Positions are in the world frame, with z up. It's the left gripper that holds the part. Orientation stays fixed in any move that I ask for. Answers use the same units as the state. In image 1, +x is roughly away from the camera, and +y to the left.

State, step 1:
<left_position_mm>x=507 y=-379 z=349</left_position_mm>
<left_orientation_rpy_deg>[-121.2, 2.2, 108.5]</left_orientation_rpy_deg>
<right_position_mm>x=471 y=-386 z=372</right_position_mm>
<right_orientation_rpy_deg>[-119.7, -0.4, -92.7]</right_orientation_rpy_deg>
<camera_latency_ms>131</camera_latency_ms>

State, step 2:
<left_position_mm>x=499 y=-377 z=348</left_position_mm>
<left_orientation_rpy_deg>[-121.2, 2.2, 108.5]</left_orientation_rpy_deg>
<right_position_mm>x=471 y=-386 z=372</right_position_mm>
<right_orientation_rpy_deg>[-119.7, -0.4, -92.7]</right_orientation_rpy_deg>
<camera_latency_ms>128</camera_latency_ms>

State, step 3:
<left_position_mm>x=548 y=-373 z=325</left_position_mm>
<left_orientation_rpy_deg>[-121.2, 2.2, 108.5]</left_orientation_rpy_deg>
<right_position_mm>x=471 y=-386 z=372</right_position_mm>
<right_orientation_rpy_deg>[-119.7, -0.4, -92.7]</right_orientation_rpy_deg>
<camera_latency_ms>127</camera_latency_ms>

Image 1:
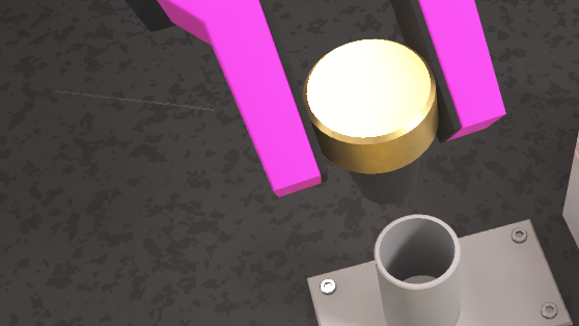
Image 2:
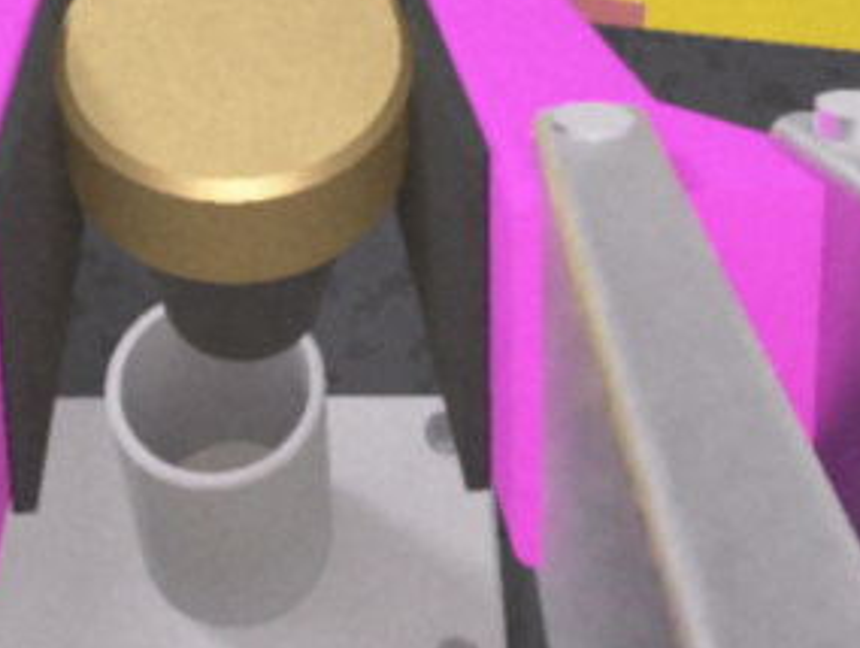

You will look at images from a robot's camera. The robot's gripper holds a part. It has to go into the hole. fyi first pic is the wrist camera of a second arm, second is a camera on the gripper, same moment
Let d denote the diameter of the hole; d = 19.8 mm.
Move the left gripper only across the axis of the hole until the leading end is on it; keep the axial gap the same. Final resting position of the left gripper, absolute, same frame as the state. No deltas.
x=544 y=-379 z=325
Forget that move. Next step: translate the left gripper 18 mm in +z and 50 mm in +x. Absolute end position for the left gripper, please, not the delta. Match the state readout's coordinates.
x=598 y=-373 z=343
